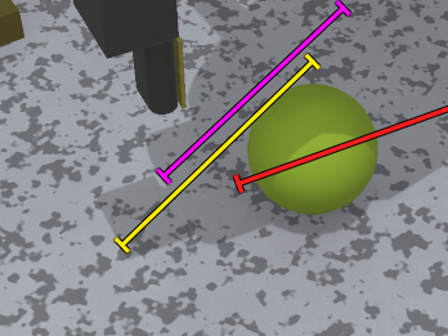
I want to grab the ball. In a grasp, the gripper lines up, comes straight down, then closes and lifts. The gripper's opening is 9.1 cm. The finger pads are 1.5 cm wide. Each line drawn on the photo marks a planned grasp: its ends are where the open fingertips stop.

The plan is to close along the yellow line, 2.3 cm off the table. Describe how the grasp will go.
A finger catches its edge, and pushes it aside.
